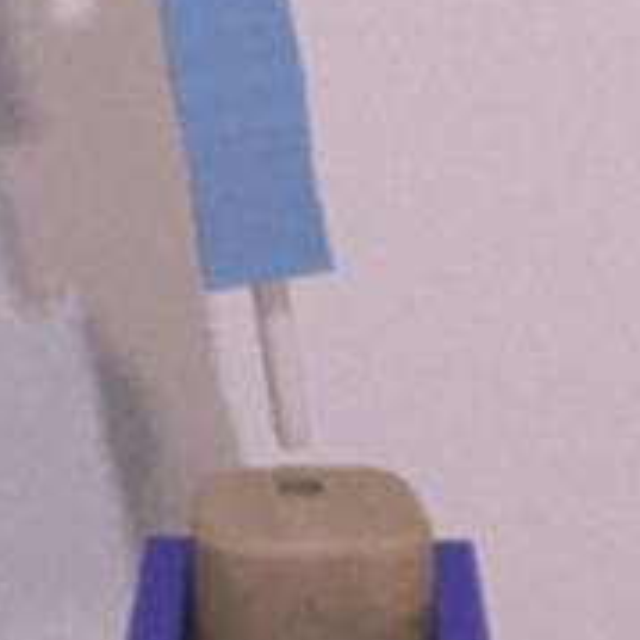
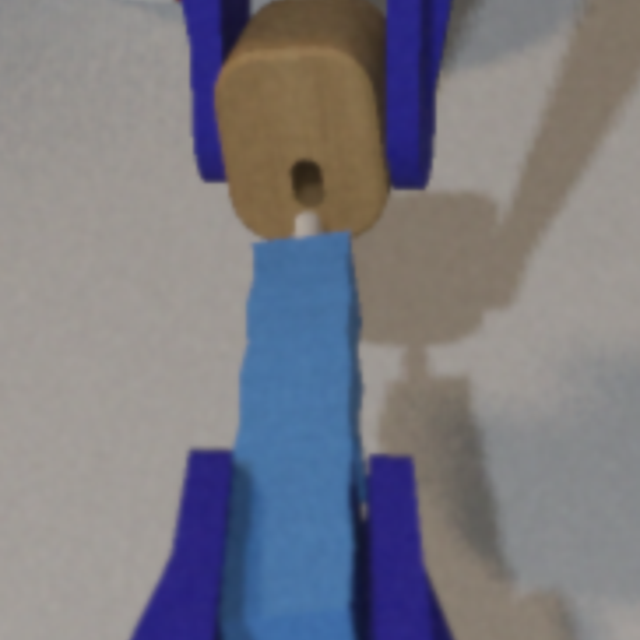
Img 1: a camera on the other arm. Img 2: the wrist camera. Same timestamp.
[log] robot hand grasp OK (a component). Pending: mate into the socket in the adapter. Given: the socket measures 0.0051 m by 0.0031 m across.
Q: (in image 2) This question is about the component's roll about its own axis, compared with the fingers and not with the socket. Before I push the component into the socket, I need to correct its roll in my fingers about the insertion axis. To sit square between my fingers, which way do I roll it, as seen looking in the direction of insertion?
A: Clockwise
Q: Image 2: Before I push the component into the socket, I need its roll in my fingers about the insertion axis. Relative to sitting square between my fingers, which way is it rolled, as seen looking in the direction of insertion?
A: Counterclockwise
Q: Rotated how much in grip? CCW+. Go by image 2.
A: +10°
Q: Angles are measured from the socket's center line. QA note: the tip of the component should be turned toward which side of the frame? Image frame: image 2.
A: Right
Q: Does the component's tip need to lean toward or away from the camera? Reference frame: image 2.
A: It needs to lean toward the camera.
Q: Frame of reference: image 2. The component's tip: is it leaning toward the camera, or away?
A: away
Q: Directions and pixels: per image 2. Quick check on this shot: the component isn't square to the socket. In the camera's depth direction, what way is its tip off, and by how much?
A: Away from the camera, 6°
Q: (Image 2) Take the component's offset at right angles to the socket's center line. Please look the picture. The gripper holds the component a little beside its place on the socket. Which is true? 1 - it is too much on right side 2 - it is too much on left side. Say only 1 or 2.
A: 1
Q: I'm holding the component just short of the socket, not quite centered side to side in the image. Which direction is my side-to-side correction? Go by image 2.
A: Leftward.
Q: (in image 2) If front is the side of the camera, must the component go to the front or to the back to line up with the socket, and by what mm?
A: To the front, 3.5 mm.
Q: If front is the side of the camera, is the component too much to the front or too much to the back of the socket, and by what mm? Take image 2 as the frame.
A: Too much to the back, 3.5 mm.
